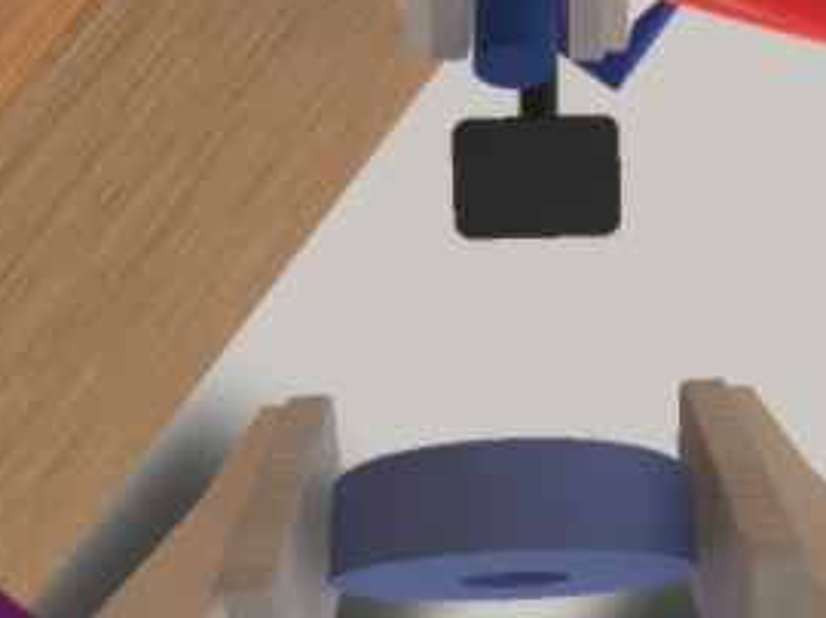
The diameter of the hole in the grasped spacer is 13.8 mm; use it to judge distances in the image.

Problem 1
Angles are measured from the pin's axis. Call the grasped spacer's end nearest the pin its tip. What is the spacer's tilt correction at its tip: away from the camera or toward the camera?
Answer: The tip needs 6° toward the camera.

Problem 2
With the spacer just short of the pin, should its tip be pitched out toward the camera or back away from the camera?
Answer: Out toward the camera

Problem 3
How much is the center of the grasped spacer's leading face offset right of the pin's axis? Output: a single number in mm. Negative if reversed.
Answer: 1

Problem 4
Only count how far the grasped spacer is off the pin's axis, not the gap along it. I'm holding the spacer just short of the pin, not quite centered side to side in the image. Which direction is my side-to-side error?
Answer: Rightward.

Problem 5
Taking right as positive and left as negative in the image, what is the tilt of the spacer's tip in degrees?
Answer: -3°

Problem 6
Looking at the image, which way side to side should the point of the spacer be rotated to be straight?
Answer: Right

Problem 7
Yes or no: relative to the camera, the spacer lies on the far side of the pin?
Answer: Yes
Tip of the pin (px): (513,68)
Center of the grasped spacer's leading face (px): (510,483)
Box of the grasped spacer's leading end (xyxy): [334, 436, 685, 517]
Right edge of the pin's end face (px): (554,69)
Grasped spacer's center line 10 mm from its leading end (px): (513,564)
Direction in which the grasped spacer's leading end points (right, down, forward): [-0.04, -0.88, 0.47]
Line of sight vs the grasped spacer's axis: 78°
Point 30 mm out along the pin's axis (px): (509,254)
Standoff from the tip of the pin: 60 mm
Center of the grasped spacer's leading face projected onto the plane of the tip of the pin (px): (518,80)
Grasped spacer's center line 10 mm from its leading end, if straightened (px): (509,565)
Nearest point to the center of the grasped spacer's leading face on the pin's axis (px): (504,480)
